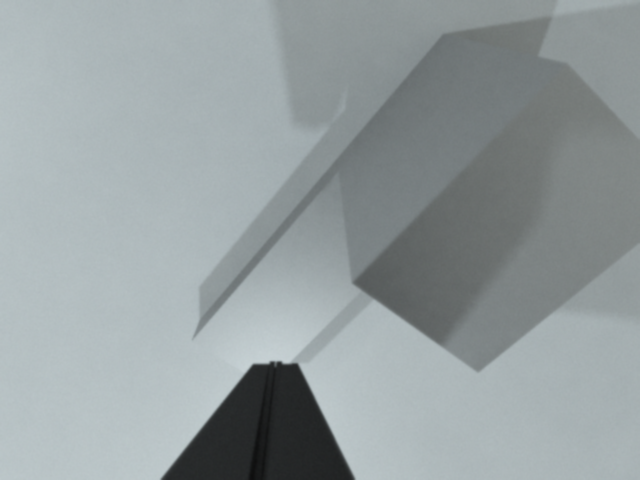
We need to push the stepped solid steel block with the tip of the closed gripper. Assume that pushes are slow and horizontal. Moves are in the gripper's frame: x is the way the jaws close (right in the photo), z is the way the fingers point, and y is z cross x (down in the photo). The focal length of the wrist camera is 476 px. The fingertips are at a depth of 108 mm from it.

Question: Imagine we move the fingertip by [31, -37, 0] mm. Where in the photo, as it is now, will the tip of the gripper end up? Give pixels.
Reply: [428, 242]

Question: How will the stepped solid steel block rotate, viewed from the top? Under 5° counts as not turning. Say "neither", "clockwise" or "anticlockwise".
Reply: neither

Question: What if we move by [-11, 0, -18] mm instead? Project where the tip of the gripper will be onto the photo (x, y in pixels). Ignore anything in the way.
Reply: [213, 457]

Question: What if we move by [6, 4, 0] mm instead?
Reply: [305, 403]

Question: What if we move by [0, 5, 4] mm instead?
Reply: [280, 395]

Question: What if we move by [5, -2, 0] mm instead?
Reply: [301, 385]
